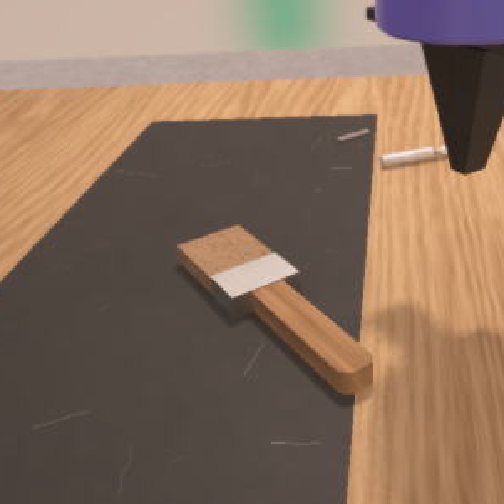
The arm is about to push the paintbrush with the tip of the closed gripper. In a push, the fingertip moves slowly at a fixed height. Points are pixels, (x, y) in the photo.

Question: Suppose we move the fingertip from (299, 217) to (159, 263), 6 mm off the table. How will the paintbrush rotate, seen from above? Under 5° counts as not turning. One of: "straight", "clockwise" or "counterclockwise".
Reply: counterclockwise
